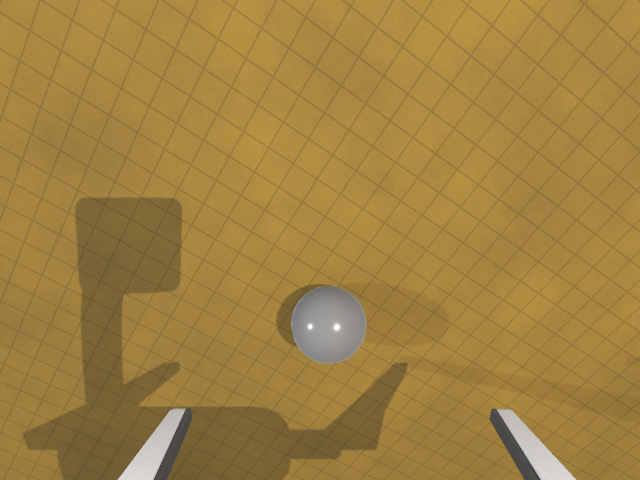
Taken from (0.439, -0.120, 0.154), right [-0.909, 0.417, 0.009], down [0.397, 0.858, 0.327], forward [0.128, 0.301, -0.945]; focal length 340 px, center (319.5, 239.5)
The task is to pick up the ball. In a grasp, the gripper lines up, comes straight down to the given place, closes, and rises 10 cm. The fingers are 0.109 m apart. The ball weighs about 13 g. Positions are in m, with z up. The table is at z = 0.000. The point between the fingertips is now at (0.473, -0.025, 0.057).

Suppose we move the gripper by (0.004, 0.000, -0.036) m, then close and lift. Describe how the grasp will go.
It slips out as the fingers close.

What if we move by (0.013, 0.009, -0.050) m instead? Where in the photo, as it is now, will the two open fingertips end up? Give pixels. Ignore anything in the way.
(213, 355) and (423, 356)

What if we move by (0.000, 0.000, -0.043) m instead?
(223, 340) and (447, 341)

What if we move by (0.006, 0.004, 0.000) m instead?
(183, 426) and (476, 426)

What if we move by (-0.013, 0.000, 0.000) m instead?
(222, 401) and (523, 401)
